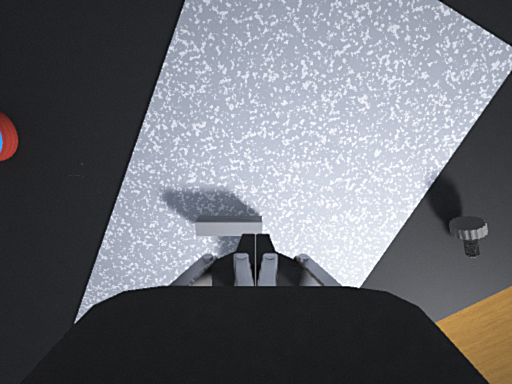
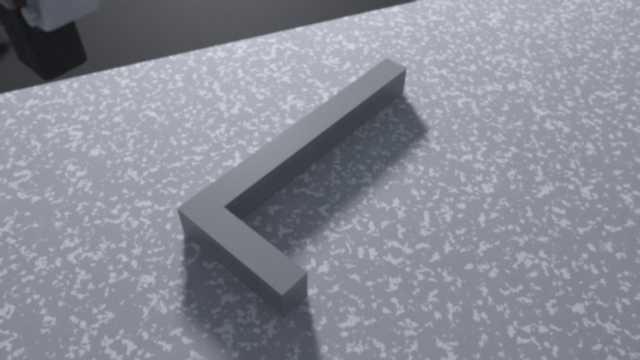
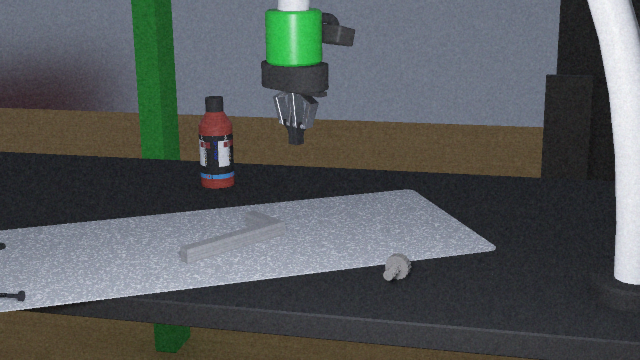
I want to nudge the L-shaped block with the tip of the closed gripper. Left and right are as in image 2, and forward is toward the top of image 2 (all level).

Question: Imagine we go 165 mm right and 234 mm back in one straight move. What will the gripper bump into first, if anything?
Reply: The bottle
